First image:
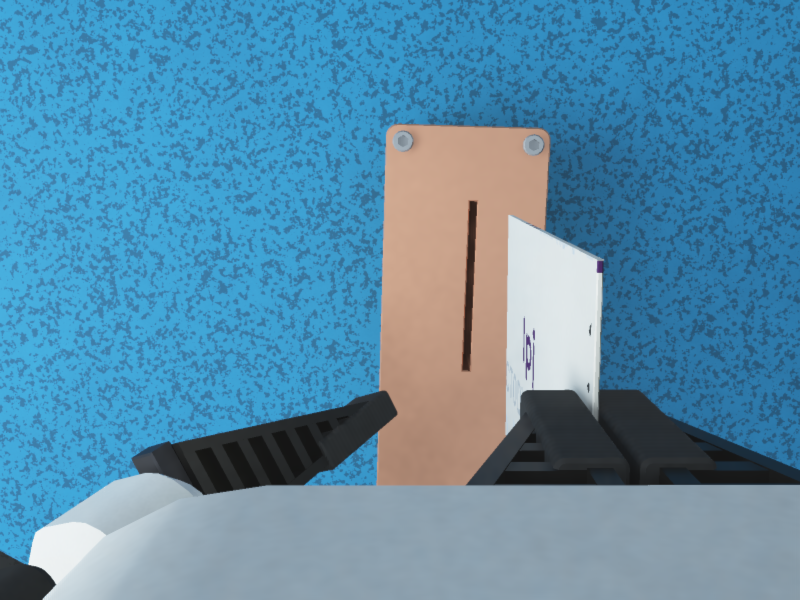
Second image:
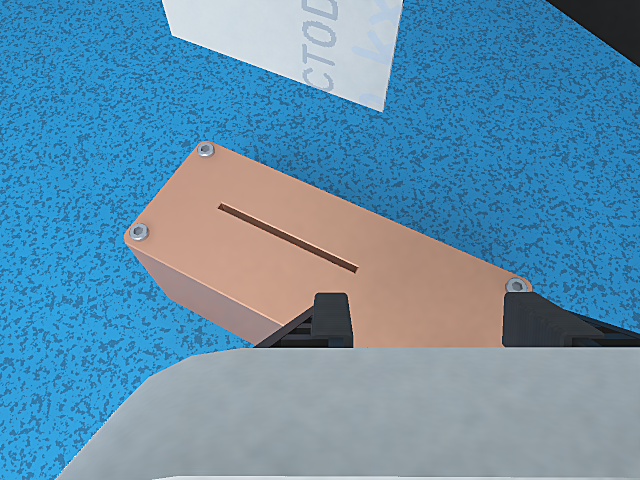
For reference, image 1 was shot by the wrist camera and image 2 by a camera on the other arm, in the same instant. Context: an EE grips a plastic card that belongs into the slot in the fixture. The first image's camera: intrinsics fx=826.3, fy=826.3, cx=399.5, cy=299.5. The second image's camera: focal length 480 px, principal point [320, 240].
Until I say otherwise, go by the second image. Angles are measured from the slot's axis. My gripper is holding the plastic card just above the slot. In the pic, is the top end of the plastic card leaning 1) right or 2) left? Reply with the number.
1
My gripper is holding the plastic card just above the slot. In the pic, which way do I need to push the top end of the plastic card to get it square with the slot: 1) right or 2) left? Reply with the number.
2
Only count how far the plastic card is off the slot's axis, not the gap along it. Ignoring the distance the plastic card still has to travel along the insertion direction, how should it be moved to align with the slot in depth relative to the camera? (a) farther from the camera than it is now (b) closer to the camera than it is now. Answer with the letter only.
b
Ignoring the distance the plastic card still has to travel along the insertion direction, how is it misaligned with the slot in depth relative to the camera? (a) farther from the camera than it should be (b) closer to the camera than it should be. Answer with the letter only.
a
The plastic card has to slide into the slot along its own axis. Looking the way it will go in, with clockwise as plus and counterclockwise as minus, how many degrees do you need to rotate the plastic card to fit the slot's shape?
+2°
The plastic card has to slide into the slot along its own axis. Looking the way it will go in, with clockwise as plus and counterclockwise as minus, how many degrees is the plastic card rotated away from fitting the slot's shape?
-2°
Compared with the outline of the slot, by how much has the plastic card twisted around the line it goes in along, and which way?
Anticlockwise, 2°.
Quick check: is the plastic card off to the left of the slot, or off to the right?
It's off to the right.
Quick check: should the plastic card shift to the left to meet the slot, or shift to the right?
It should shift to the left.
